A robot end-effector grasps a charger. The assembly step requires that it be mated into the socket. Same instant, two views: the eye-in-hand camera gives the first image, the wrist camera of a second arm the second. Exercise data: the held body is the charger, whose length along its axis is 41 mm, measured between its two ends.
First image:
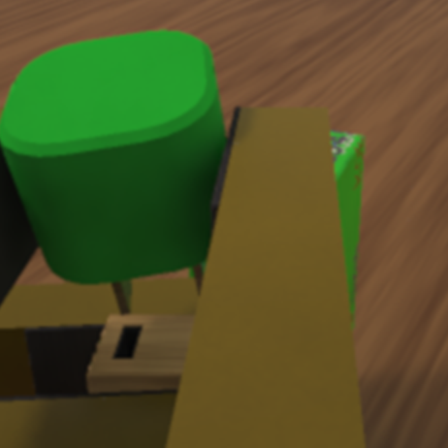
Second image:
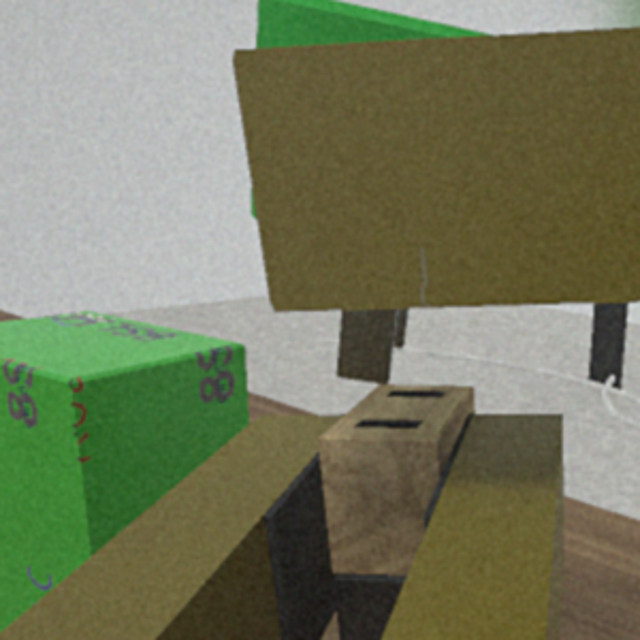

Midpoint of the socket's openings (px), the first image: [166, 341]
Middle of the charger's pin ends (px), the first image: [165, 294]
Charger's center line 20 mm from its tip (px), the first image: [141, 202]
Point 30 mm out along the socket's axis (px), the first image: [154, 176]
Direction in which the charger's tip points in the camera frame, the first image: [0.11, 0.85, 0.52]
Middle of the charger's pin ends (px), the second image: [372, 361]
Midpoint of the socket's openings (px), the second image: [403, 407]
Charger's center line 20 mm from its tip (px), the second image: [388, 210]
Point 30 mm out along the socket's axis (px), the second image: [387, 175]
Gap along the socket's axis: 0.006 m
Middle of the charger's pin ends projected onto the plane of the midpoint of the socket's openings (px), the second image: [376, 408]
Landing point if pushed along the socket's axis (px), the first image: [168, 327]
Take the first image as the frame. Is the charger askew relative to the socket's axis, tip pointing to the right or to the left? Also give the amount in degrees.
7.6° right
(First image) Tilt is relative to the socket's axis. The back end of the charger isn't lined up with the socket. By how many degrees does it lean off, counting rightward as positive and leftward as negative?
-7.6°
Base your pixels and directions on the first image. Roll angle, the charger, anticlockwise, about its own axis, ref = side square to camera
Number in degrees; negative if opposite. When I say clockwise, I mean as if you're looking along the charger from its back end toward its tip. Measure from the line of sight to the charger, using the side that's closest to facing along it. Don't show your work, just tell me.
-11.0
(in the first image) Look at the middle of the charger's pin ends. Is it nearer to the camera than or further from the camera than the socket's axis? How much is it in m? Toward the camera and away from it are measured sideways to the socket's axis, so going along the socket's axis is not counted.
0.004 m further
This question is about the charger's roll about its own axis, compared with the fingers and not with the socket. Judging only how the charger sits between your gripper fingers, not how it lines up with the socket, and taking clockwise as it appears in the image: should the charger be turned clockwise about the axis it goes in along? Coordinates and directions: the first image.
Yes
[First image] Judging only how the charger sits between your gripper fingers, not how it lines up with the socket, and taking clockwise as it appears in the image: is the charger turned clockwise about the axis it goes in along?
No
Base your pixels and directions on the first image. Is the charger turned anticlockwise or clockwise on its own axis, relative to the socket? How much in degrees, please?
8.2° anticlockwise
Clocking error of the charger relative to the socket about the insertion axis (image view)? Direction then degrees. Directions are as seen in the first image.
CCW 8.2 deg
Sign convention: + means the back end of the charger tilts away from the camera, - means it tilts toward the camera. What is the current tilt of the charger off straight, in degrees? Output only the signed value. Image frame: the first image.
-10.6
